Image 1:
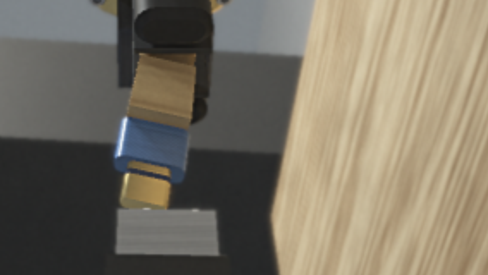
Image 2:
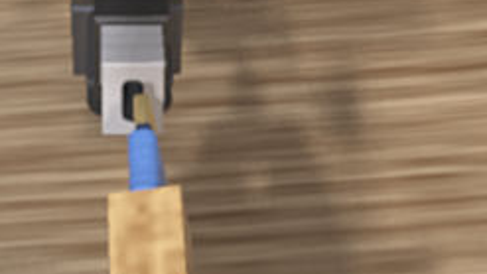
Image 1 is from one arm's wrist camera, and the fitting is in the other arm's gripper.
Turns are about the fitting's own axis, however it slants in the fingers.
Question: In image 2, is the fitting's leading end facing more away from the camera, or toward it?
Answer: Away
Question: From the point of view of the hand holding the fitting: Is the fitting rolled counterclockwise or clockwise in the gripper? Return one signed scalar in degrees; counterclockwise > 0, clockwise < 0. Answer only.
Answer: 10
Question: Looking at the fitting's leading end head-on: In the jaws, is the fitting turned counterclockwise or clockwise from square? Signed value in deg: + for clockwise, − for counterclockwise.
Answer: 10
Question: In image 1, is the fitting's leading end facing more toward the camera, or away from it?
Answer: Toward
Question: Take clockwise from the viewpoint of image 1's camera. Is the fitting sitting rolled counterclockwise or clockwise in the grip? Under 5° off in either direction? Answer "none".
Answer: Clockwise
